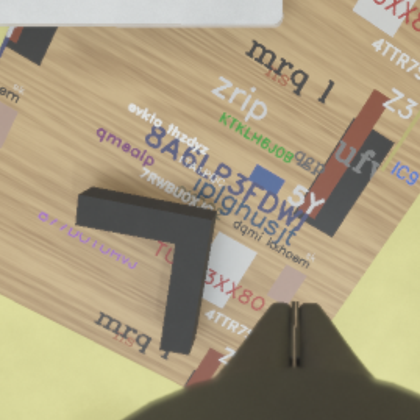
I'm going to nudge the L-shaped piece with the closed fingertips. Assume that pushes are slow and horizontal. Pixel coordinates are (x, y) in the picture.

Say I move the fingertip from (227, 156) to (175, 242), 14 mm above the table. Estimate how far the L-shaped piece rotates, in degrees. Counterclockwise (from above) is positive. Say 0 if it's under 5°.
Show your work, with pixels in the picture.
In the picture, it goes mostly down.
The center of mass is at (167, 255).
The push's line passes through the center of mass.
Pushing down, through the center of mass, slides it with almost no turn.
Answer: 0
